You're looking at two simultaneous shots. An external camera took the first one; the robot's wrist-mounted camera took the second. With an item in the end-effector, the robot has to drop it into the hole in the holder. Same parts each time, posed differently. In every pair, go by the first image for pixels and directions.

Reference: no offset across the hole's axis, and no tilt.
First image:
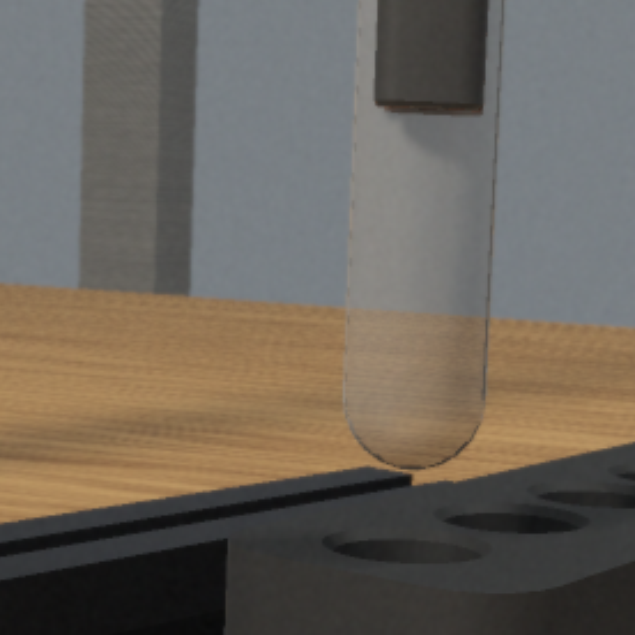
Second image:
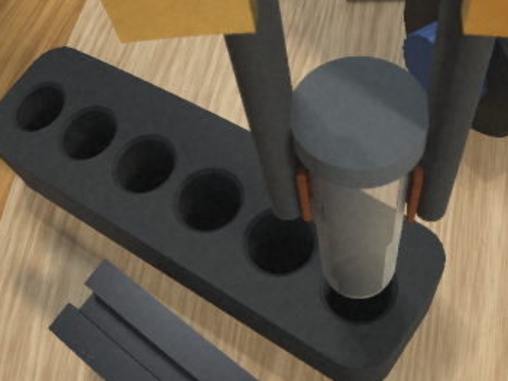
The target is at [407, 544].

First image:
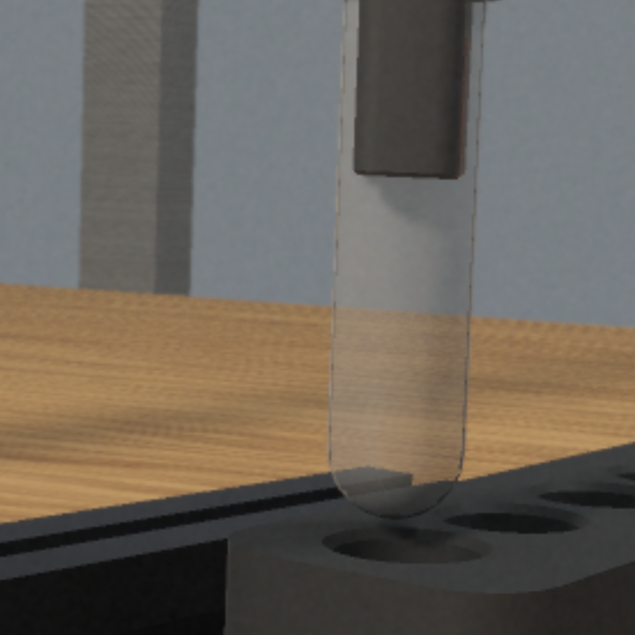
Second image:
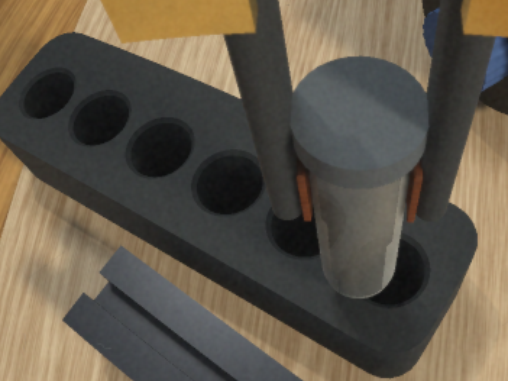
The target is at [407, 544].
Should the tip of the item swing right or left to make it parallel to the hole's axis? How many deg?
0°

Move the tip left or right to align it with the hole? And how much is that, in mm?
2 mm right

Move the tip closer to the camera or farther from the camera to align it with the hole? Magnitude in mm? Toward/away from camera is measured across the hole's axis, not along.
9 mm closer

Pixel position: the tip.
[393, 516]

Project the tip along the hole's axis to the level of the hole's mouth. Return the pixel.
[392, 531]

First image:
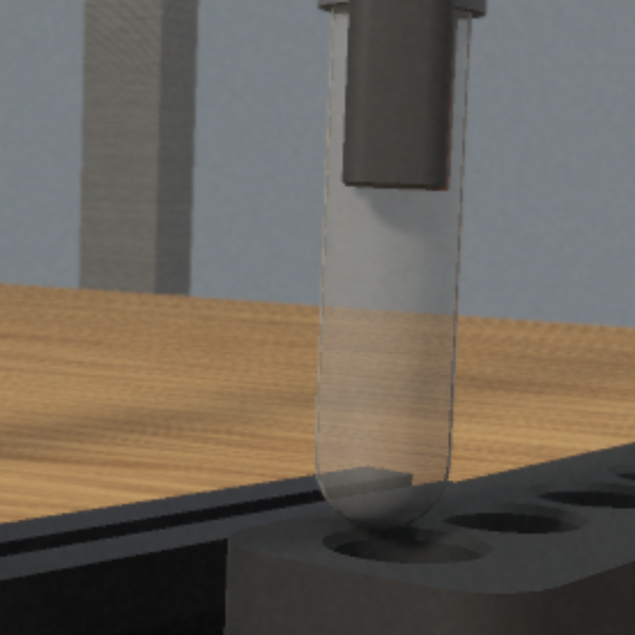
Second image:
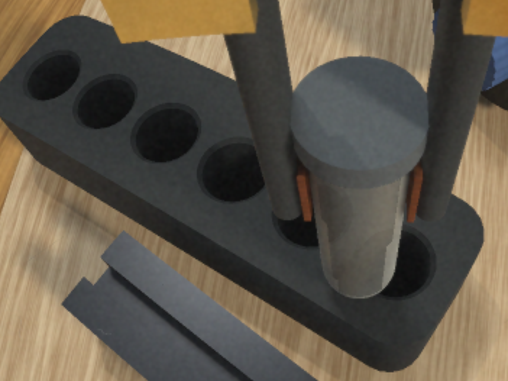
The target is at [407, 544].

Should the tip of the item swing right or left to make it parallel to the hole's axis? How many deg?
0°

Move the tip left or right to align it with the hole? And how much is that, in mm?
4 mm right

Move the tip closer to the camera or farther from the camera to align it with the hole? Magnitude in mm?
10 mm closer

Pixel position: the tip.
[379, 527]

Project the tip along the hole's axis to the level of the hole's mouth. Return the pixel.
[379, 528]
